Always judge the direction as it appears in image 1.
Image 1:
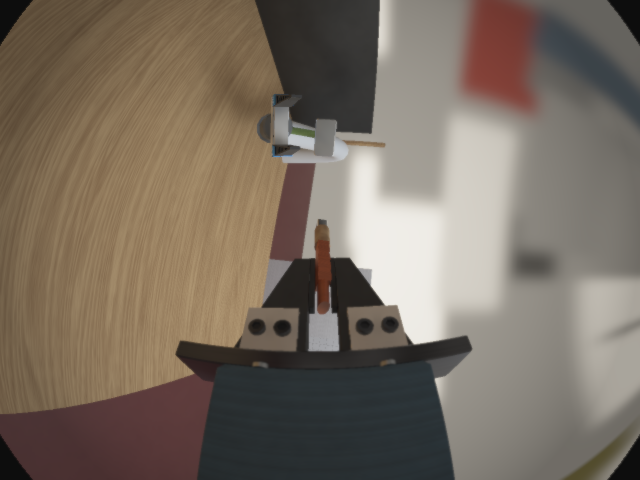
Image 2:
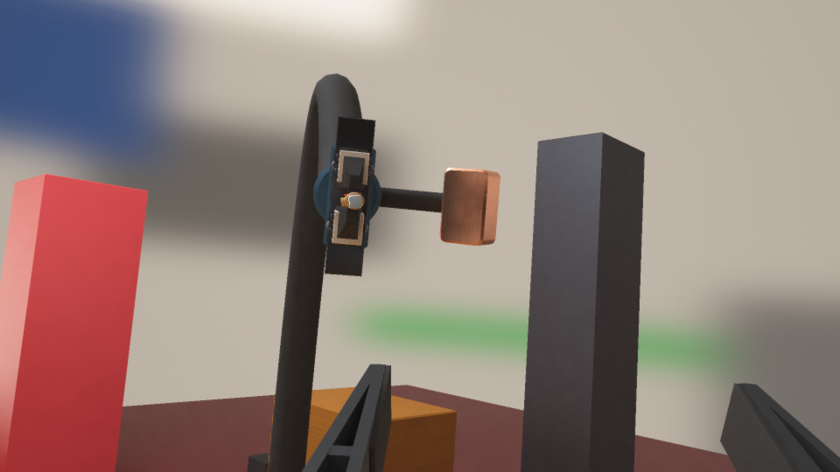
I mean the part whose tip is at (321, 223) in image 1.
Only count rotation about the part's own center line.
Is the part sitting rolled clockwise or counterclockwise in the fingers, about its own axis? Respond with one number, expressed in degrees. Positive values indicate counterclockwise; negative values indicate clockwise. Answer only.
-12
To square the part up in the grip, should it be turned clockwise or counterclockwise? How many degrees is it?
counterclockwise, 12°
